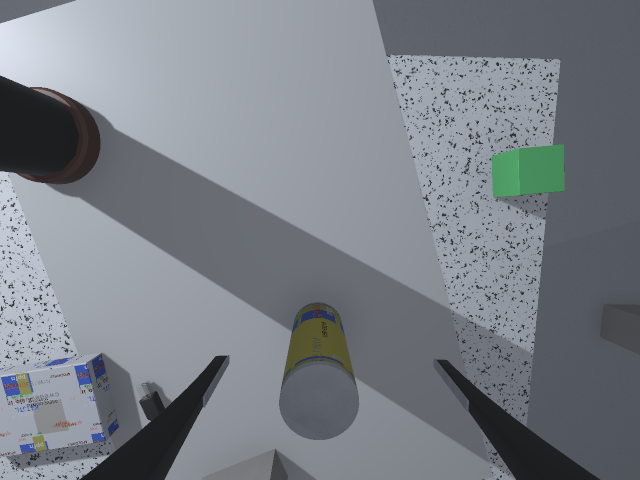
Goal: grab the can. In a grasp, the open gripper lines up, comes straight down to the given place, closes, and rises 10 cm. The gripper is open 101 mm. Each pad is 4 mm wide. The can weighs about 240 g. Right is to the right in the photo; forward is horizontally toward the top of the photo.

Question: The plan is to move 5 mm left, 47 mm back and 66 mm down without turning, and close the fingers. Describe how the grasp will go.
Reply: It's held firmly, and lifts cleanly.
